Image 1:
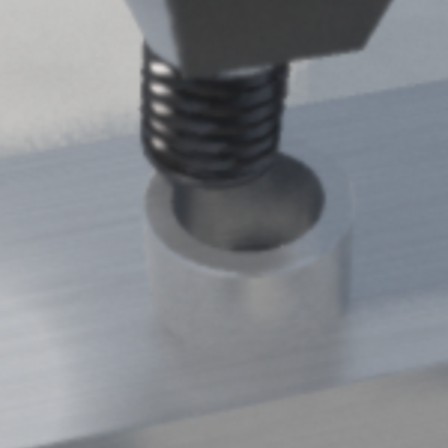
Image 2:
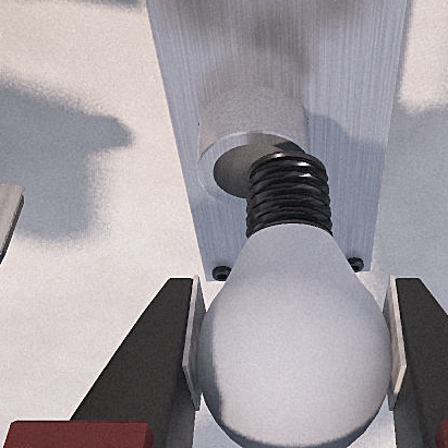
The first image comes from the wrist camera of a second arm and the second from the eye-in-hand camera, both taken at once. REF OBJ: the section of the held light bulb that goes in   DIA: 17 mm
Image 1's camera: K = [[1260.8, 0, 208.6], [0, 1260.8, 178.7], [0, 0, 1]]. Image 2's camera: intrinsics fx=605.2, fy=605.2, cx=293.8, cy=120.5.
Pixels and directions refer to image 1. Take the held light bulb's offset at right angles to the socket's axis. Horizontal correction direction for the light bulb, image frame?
right
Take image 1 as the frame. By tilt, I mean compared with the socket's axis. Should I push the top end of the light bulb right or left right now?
Left
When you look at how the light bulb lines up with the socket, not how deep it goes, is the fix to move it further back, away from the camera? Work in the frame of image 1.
No
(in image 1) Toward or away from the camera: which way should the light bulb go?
Toward the camera
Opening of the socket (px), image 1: [247, 197]
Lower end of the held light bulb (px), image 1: [209, 145]
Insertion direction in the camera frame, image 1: [0.04, 0.74, 0.67]
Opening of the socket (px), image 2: [255, 172]
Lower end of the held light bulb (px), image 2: [287, 173]
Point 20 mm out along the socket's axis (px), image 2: [257, 252]
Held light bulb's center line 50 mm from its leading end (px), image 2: [297, 438]
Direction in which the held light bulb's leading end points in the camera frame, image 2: [-0.04, -0.76, 0.64]
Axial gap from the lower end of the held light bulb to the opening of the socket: 3 mm
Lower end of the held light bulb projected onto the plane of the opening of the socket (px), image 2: [286, 161]
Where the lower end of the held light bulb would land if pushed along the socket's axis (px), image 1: [210, 165]
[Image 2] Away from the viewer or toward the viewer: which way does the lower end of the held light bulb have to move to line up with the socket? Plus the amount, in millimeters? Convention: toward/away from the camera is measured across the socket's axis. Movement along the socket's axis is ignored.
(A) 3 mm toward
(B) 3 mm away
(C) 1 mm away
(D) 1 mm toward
B
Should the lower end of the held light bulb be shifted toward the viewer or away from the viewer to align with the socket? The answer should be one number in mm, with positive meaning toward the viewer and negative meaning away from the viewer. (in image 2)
-3
